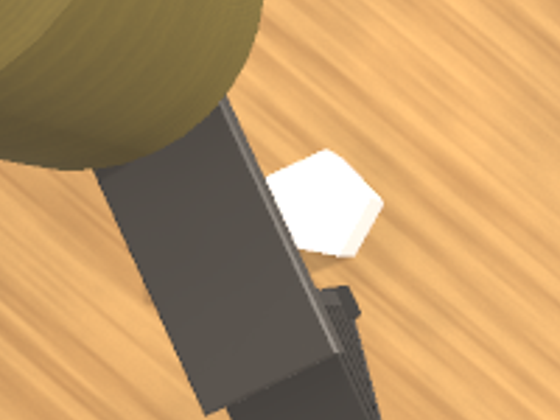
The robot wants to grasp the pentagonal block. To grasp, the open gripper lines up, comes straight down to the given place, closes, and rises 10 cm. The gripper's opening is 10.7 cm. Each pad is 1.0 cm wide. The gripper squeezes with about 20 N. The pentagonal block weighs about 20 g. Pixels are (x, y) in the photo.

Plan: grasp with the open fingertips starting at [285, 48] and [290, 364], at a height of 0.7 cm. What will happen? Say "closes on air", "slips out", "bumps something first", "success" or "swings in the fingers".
success
